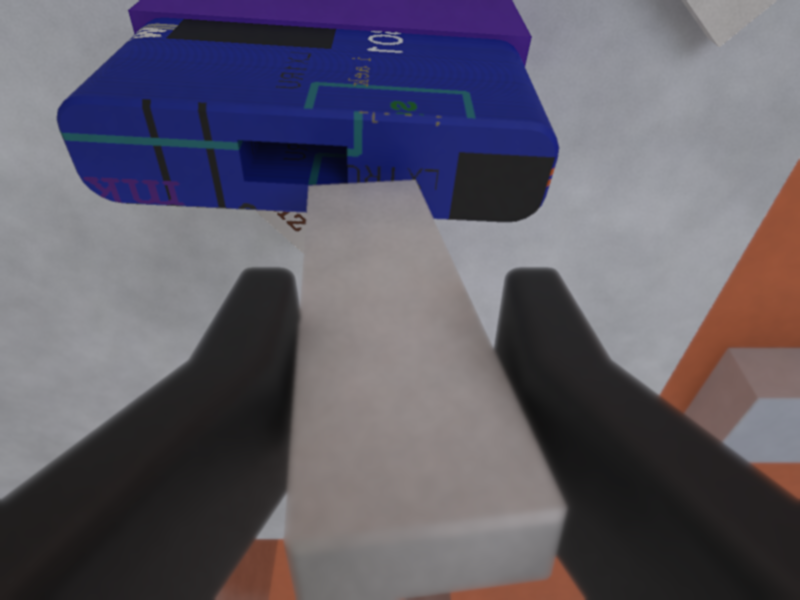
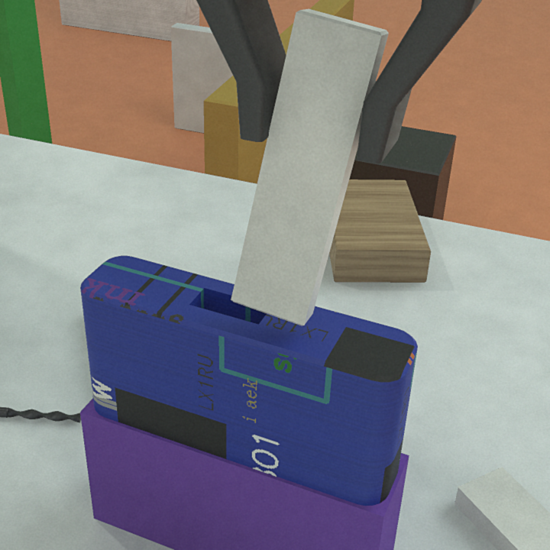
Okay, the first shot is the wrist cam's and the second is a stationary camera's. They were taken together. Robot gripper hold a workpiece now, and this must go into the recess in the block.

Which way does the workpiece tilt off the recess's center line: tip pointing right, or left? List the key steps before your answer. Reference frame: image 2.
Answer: Tip at [271, 308]
50 mm back along its center line: [311, 150]
If it were straight, that would be at [277, 157]
The difference has a component of 35.3 px right
At about 3.67 px/mm, that's 35.3 / 3.67 = 9.6 mm
Its rear end leans asin(9.6 / 50) = 11° that way, so its tip points left
So: left
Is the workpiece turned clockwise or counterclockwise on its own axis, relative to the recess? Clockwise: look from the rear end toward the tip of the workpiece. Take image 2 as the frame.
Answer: counterclockwise
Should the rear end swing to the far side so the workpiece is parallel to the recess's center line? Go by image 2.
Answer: no
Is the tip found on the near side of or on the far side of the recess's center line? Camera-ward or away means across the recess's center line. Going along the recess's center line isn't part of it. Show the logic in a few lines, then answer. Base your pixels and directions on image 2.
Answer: Image 2: tip at [271, 308], recess at [230, 305]
Image 1: tip at [363, 202], recess at [294, 164]
Let g be the gap along the axis, d the offset away from image 2's camera, and s the offset to the right in image 2
s ≈ 12.6 mm
In image 2 it looks -0.9 mm out along the axis: 0.81 g + 0.58 d - 0.02 s = -0.9
In image 1 it looks 3.3 mm out along the axis: 0.52 g - 0.64 d - 0.57 s = 3.3
Solving: g = 6.9 mm, d = -10.8 mm
So: near side
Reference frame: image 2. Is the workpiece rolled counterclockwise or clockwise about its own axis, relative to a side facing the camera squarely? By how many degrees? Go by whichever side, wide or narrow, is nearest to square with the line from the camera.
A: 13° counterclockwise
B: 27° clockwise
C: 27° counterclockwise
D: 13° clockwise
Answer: D
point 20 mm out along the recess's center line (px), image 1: [280, 216]
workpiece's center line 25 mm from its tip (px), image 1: [372, 252]
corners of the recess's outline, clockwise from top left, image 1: [237, 139], [347, 146], [347, 187], [244, 181]
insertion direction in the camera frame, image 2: [-0.03, 0.83, 0.55]
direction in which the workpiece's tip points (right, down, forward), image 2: [-0.22, 0.89, 0.39]
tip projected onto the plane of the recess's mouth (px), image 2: [271, 327]
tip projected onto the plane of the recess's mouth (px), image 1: [364, 186]
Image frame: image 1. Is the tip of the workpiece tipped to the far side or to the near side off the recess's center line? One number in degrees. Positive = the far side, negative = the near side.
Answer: 14
